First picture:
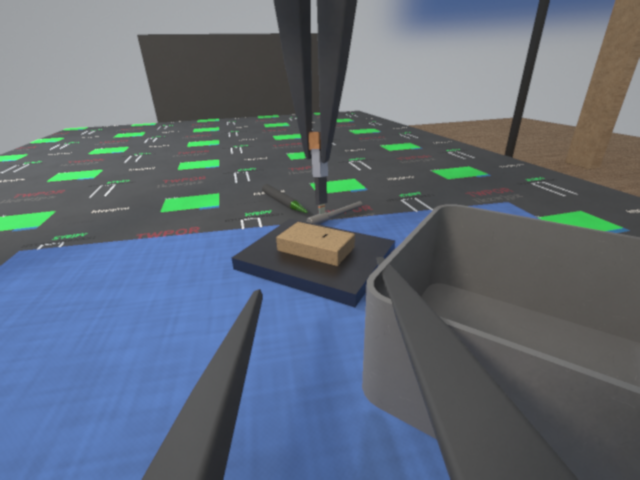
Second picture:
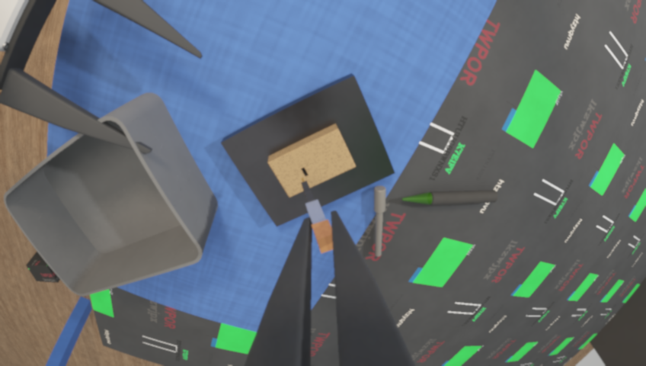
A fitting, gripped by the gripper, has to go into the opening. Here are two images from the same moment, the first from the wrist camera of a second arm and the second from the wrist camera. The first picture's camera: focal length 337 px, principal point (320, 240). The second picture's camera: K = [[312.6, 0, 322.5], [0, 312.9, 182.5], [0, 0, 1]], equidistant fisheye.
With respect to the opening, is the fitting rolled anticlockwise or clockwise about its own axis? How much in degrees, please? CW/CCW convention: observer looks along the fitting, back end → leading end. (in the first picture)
Hard to tell from this view: probably between 21° clockwise and 10° anticlockwise. I'd look again from closer, or from another side.
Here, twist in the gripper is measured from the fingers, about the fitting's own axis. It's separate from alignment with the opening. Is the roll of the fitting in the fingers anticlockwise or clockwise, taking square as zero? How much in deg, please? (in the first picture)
Unclear from this view: probably between 24° clockwise and 7° anticlockwise. I'd look again from closer, or from another side.
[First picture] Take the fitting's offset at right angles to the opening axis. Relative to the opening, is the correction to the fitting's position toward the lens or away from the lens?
Away from the lens
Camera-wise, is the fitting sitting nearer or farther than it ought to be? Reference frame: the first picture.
nearer
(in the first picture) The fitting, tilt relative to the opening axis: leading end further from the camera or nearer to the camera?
Nearer
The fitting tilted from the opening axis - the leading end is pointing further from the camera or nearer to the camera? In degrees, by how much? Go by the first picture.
Nearer, 11°
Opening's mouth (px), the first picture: (325, 235)
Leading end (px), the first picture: (322, 213)
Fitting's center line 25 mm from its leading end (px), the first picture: (320, 177)
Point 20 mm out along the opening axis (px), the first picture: (324, 210)
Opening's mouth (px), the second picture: (304, 171)
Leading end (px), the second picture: (303, 181)
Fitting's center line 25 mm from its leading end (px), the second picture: (312, 206)
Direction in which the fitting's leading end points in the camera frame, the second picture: [-0.26, -0.54, 0.80]
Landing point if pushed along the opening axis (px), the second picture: (301, 167)
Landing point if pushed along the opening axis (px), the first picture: (322, 237)
